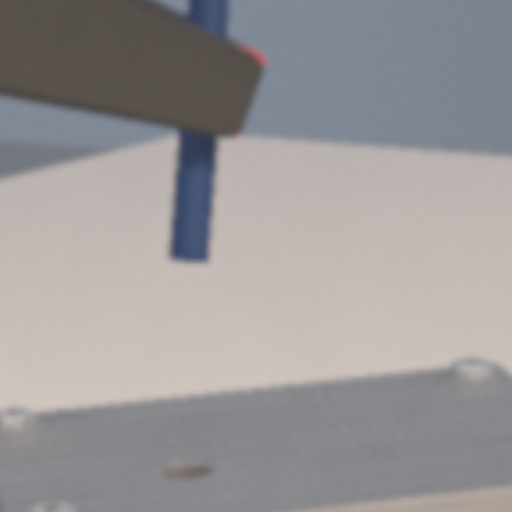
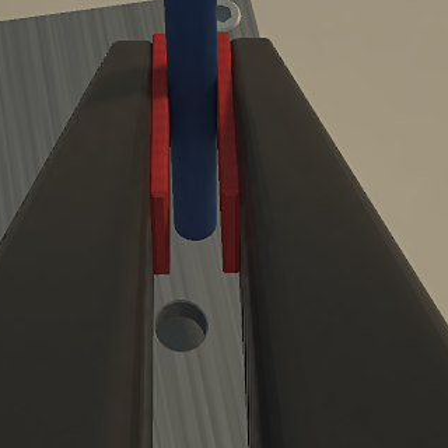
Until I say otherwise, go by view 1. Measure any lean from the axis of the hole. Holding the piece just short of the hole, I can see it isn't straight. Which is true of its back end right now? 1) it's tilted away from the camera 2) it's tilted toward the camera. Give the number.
1
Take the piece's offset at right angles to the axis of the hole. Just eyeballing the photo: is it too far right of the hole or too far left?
It's too far right.
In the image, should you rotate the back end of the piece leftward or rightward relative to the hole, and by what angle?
Leftward, 8°
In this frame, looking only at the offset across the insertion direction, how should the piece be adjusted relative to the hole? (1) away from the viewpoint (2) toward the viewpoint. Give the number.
1
